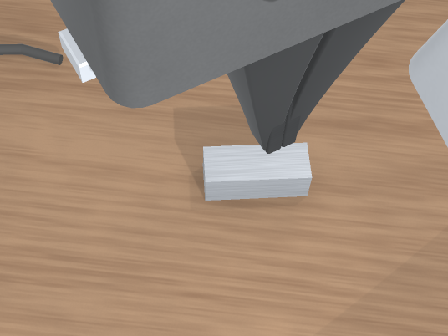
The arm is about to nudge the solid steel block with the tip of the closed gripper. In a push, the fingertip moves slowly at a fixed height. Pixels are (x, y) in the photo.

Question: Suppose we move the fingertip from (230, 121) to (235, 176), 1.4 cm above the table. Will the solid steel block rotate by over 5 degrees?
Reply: Yes.
